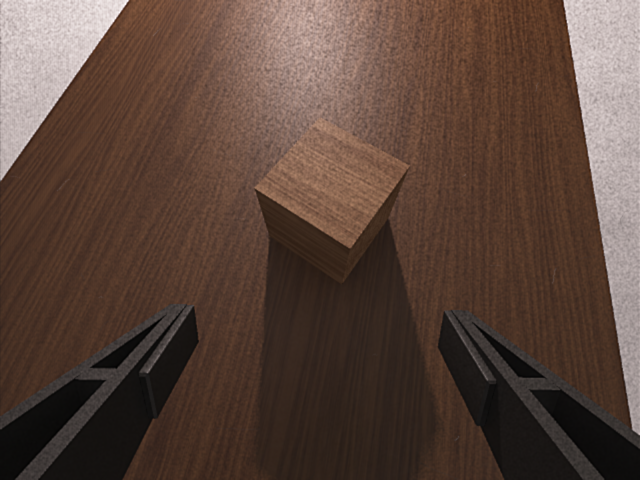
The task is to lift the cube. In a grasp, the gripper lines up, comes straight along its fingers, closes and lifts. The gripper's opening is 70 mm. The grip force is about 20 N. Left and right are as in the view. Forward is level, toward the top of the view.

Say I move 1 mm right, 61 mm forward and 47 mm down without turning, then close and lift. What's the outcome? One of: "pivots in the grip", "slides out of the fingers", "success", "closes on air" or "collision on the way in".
slides out of the fingers
